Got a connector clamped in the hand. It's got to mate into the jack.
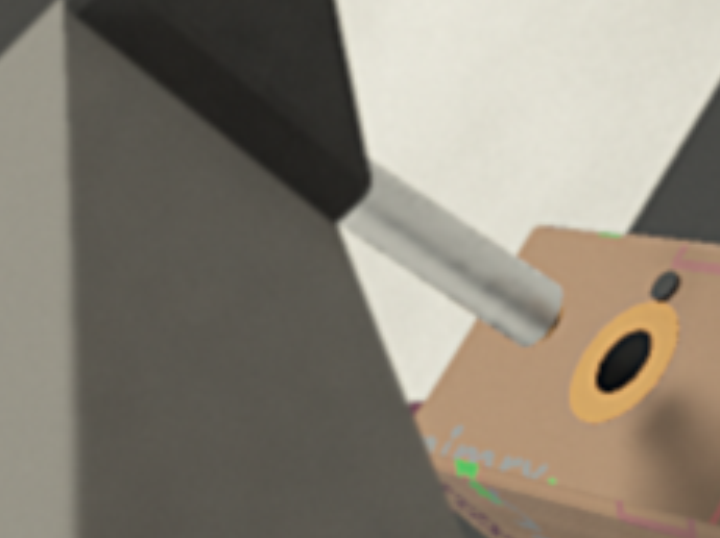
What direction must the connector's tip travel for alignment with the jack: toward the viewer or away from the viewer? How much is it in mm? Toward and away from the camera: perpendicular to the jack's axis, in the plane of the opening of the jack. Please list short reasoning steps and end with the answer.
Tip at (546, 320), jack at (624, 361)
Gap along the axis ≈ 7.0 mm
Pushed straight in, it lands at (633, 395)
Its miss has a component of 28.5 px toward the viewer
Scale that way ≈ 9.39 px/mm
Offset = 28.5 / 9.39 = 3.0 mm
Final answer: 3.0 mm away
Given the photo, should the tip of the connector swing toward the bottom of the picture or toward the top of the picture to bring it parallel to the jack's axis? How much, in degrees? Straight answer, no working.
6° down
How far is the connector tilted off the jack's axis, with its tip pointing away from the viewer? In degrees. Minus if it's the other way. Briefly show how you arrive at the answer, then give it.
If it were straight, the connector would be seen about 61° from end-on
It's seen about 63° from end-on
Its back end leans 63 - 61 = 2° away from the viewer, so its tip points toward the viewer
Final answer: -2
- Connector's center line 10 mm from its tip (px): (405, 225)
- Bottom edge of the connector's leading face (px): (532, 341)
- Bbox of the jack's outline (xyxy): [595, 329, 653, 394]
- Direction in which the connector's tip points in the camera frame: [0.80, 0.56, 0.21]
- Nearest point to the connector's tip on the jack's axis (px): (539, 288)
